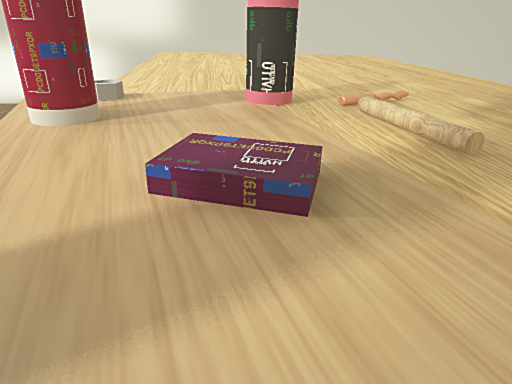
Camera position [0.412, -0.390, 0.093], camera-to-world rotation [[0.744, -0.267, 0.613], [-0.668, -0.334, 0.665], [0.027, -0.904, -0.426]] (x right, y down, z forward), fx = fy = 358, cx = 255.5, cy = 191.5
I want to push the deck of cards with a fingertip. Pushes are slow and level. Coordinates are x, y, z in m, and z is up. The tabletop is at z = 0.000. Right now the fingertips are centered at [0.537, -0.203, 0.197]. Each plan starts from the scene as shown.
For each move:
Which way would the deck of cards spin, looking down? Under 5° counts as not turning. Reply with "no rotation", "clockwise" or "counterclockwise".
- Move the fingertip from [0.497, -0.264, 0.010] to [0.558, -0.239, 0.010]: counterclockwise
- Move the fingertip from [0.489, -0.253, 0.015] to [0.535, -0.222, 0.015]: clockwise
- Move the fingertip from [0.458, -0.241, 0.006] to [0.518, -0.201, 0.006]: clockwise
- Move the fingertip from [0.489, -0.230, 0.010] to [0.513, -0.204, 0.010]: clockwise
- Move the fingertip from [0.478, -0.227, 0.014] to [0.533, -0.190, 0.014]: clockwise
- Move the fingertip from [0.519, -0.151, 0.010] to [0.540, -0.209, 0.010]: no rotation
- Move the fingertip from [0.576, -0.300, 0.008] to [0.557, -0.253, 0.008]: no rotation
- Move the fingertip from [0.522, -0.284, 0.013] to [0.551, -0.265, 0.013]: counterclockwise
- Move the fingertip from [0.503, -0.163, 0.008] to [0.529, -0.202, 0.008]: no rotation
